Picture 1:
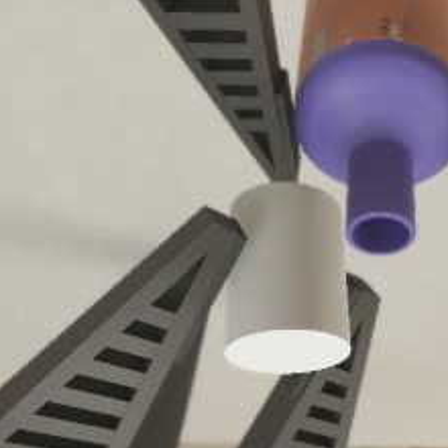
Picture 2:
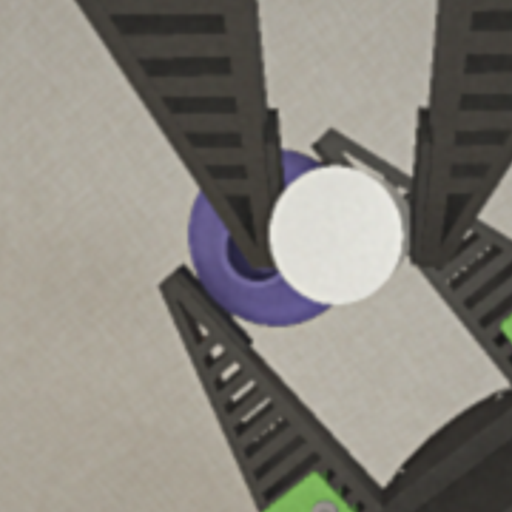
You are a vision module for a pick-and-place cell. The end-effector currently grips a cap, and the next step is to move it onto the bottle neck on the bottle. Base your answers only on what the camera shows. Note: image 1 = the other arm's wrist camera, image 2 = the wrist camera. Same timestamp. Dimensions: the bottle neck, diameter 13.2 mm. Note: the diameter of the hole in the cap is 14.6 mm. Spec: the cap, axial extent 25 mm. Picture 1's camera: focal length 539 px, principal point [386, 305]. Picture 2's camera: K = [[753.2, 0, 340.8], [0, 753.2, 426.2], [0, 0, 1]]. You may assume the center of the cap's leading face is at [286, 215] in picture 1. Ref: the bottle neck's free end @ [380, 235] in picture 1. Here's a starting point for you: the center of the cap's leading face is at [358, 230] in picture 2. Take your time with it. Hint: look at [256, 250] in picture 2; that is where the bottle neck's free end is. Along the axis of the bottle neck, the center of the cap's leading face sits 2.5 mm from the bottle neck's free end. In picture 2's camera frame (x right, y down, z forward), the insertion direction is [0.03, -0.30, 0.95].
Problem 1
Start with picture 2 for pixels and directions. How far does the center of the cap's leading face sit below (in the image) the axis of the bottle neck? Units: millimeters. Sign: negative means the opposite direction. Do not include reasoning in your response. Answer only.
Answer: -3.6

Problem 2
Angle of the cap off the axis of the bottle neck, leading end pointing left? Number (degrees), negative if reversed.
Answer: -7

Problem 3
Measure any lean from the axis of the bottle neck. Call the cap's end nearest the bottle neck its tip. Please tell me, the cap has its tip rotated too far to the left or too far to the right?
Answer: Too far to the right.

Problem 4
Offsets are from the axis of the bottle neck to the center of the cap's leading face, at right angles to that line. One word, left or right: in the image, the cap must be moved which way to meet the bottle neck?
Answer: left
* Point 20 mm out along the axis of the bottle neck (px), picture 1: [380, 331]
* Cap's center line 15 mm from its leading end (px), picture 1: [288, 294]
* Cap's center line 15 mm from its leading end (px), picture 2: [345, 234]
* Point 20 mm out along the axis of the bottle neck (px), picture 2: [238, 260]
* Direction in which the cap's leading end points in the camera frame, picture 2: [0.15, -0.28, 0.95]
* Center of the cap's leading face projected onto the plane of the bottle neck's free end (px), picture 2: [358, 229]
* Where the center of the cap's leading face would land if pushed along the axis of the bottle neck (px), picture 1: [288, 203]

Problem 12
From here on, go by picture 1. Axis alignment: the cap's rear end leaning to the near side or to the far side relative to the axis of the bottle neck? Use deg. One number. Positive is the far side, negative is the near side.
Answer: +5

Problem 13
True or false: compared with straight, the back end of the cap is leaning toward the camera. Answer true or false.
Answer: false

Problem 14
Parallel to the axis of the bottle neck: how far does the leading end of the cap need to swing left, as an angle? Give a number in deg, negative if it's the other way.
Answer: -6
